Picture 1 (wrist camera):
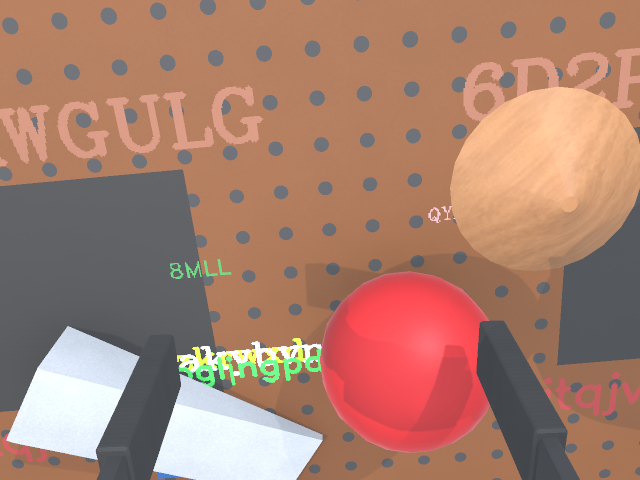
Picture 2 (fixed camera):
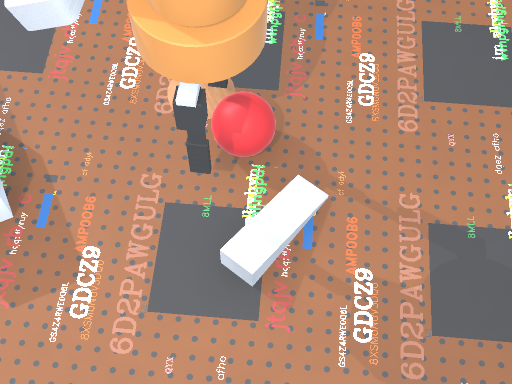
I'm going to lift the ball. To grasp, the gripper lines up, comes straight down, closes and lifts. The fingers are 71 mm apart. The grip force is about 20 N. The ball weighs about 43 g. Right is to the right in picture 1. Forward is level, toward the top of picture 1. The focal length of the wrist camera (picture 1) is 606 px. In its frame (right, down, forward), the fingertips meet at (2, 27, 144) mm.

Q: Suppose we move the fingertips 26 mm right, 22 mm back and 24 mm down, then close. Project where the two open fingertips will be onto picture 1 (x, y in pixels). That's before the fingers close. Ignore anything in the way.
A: (292, 378) and (539, 367)

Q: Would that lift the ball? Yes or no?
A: Yes
